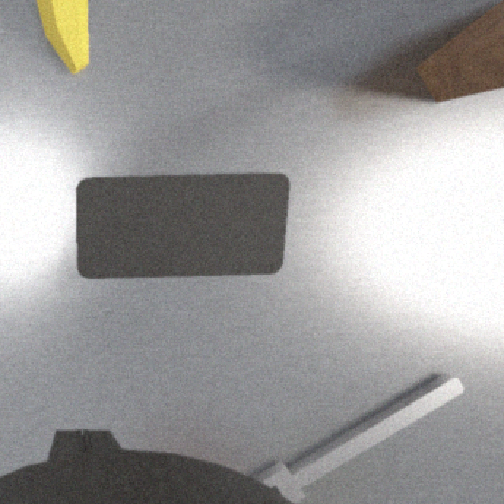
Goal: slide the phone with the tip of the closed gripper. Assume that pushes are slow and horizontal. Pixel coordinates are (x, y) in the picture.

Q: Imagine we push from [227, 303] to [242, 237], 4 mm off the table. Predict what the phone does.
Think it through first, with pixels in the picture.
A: In the picture, it goes mostly up.
The center of mass is at [180, 226].
The push's line passes right of the center of mass.
Pushing up, right of the center of mass, turns it counterclockwise.
Answer: It slides, and turns counterclockwise by about 20° (seen from above).
